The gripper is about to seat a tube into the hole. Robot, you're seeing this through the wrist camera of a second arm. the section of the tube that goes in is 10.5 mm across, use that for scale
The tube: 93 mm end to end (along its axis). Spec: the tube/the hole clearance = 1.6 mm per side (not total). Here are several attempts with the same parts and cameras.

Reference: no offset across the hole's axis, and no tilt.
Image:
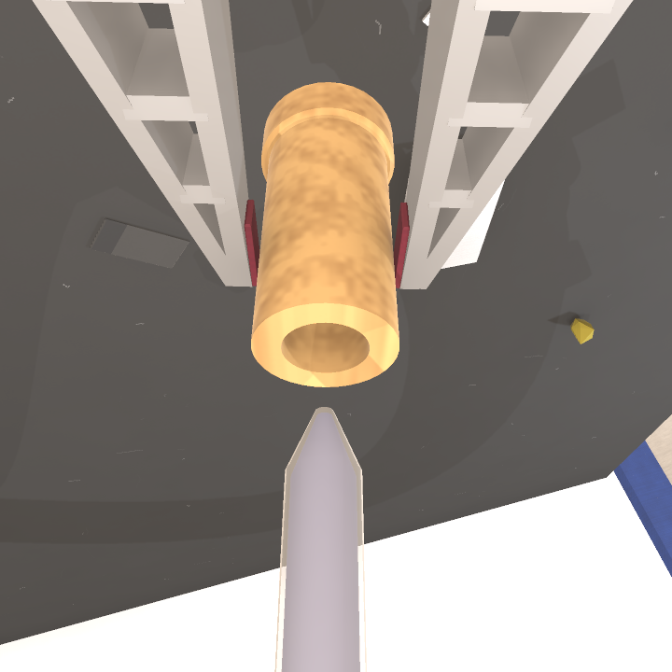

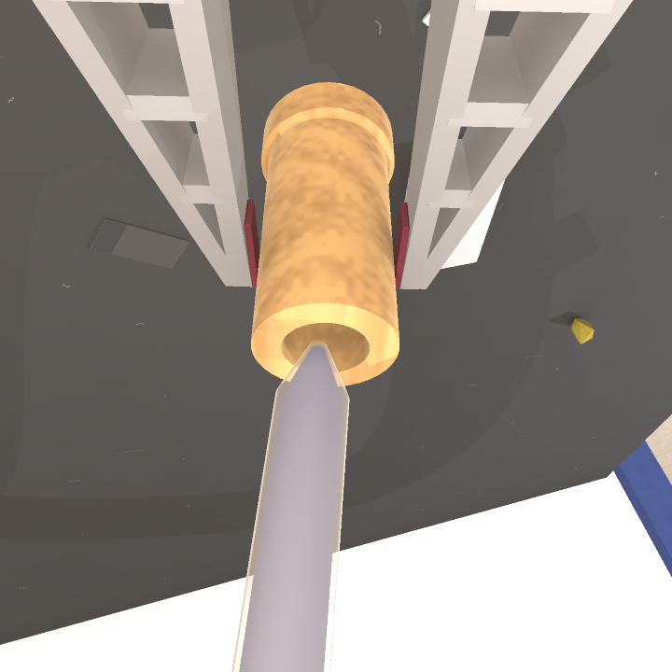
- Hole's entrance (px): (325,349)

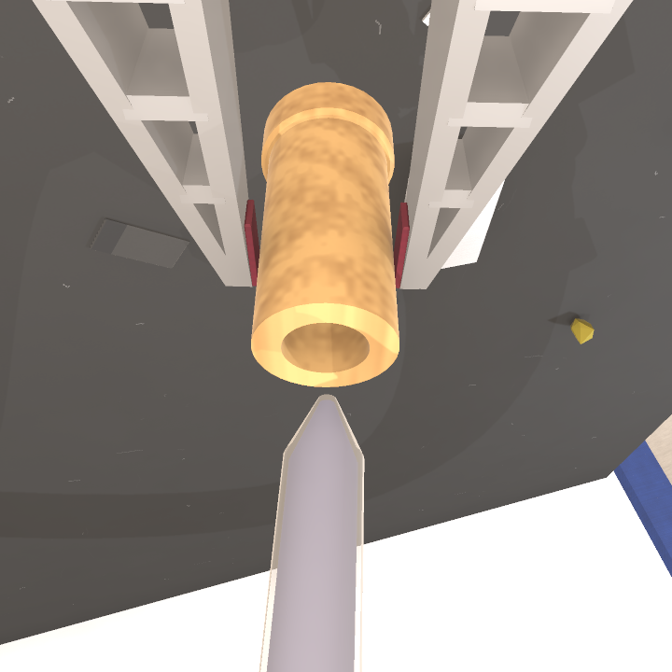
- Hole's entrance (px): (325,349)

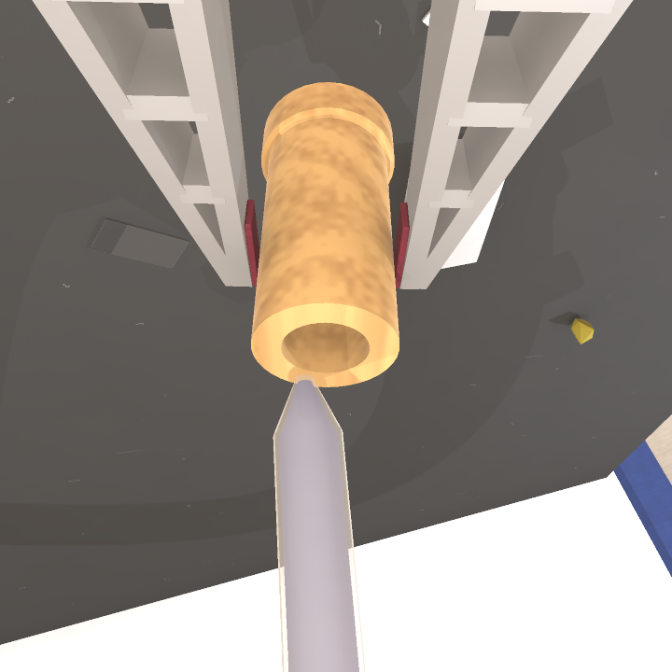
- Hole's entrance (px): (325,349)

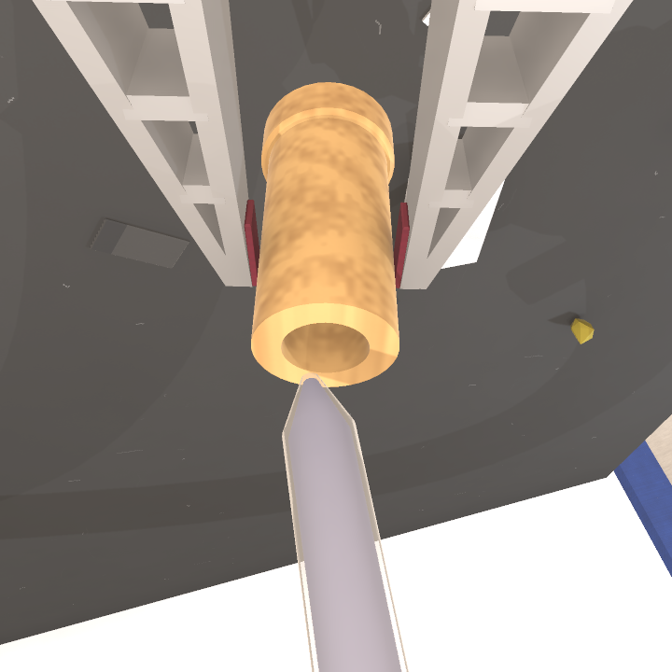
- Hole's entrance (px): (325,349)

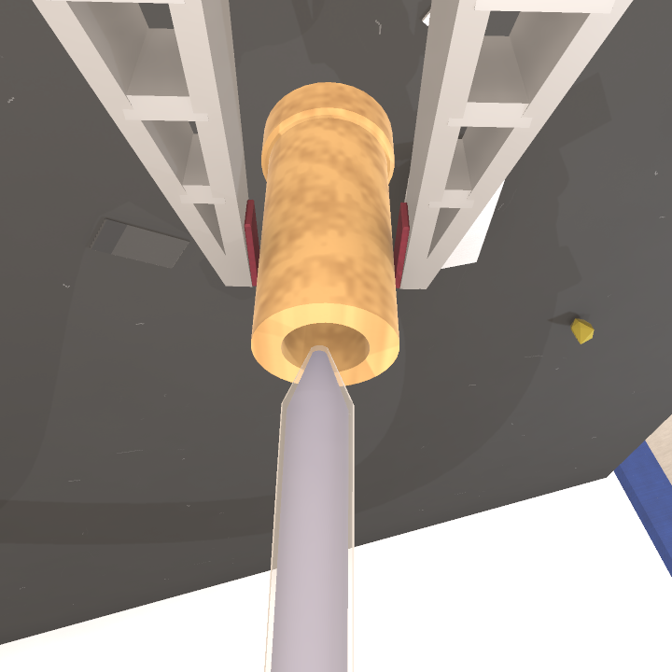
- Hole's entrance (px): (325,349)

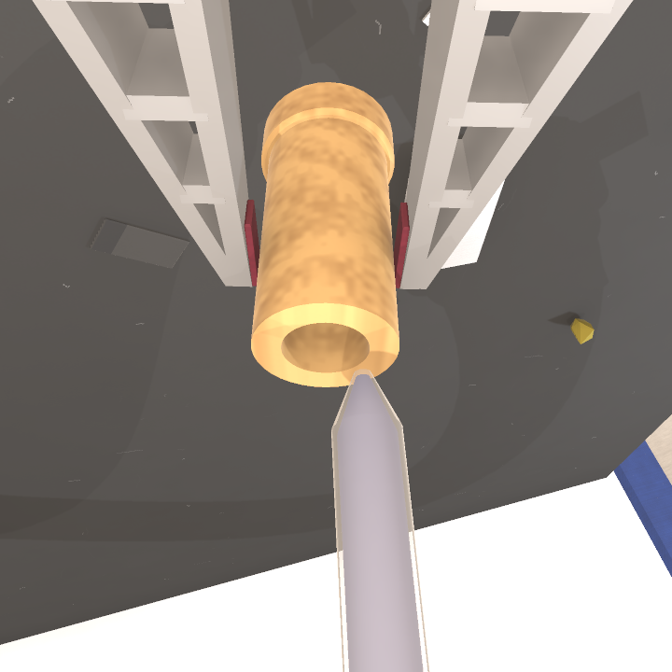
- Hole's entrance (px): (325,349)

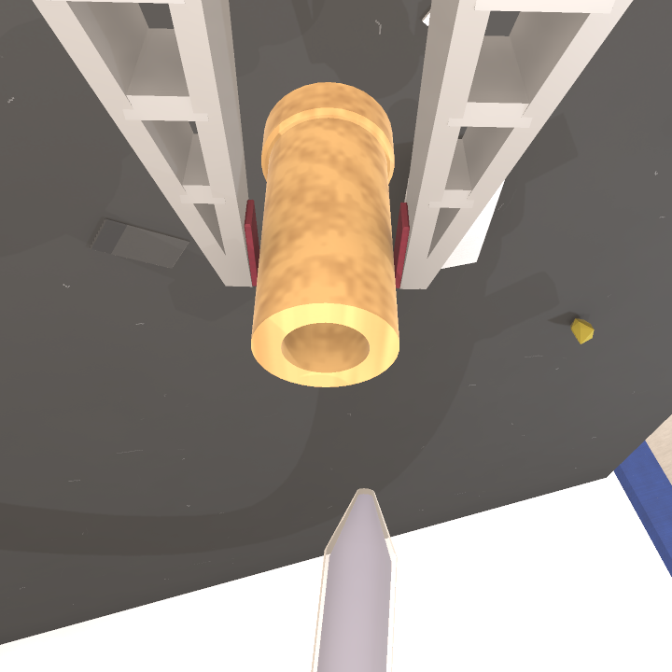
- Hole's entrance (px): (325,349)
